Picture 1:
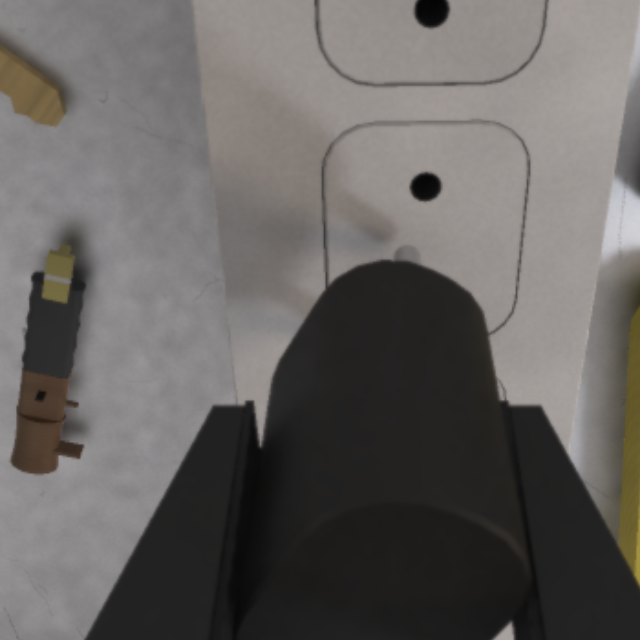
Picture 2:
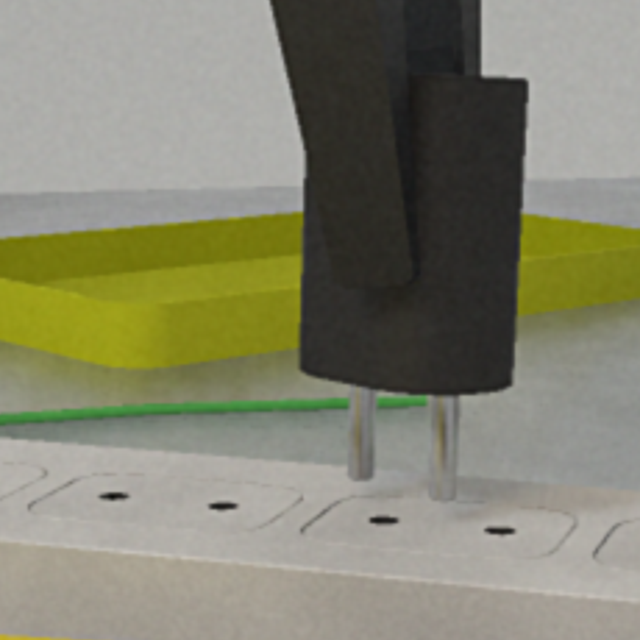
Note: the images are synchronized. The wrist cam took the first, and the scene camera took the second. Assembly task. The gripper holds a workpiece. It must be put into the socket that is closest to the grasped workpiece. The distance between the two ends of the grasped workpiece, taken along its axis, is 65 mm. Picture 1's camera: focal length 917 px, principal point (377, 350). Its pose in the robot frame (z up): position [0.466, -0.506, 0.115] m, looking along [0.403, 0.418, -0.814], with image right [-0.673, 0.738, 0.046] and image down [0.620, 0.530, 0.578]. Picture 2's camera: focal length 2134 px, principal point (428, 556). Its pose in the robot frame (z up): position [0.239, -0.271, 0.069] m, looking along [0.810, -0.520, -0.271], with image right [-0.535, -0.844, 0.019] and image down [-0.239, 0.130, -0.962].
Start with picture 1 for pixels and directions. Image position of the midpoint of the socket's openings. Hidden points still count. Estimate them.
(424, 240)
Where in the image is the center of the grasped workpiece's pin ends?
(377, 299)
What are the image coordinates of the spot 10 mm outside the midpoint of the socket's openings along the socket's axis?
(429, 271)
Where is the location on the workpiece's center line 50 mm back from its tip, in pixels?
(377, 516)
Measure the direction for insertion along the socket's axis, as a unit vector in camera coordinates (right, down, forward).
[-0.05, -0.58, 0.81]
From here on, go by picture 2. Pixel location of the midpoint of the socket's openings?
(441, 525)
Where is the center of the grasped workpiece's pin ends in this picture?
(400, 489)
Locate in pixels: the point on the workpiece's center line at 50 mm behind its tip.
(413, 174)
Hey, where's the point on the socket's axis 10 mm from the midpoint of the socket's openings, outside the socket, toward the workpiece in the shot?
(443, 463)
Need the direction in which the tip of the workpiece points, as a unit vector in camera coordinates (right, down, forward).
[-0.04, 0.97, 0.23]
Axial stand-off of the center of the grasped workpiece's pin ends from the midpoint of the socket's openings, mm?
3 mm
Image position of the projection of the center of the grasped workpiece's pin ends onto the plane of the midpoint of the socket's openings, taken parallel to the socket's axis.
(400, 509)
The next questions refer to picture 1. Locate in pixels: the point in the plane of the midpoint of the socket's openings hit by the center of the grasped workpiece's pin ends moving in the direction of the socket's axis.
(376, 289)
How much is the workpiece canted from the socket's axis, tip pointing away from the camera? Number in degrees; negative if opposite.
1
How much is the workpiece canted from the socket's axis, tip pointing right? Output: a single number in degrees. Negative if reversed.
3
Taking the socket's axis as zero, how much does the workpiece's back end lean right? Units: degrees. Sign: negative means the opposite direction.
-3
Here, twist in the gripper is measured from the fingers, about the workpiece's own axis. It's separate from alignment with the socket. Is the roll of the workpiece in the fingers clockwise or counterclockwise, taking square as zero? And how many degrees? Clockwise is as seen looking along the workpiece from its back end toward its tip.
clockwise, 30°
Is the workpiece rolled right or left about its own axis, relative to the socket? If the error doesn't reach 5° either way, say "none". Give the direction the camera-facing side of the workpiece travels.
right
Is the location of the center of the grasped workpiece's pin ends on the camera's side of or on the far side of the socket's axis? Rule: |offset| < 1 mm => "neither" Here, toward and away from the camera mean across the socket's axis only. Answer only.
far side
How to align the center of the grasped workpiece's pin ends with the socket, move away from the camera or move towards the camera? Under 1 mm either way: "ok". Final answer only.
towards
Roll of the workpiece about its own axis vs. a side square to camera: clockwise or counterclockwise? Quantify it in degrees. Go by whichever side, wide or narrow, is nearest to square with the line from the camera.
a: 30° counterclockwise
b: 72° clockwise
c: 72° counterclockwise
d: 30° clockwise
d
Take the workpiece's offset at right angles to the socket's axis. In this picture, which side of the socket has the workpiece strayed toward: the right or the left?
It has strayed toward the left.
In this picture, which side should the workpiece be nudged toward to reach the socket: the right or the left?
It should be nudged toward the right.
